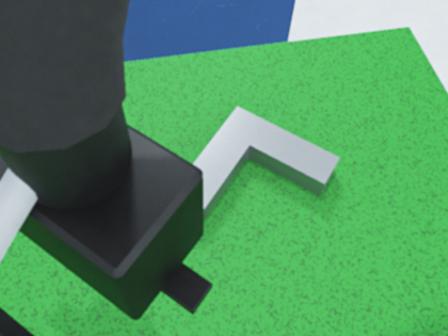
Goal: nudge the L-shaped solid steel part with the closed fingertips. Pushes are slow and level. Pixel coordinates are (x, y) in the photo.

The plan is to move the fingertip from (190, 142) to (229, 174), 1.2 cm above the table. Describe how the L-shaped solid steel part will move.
It slides, and turns counterclockwise by about 15° (seen from above).
